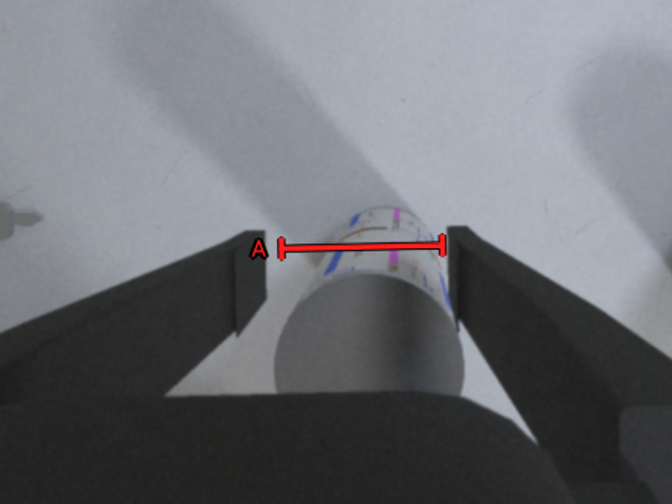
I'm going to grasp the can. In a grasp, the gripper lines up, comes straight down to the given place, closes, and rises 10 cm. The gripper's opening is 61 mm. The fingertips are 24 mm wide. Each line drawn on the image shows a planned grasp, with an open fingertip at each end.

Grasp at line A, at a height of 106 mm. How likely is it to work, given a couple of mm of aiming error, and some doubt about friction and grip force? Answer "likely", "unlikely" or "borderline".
unlikely
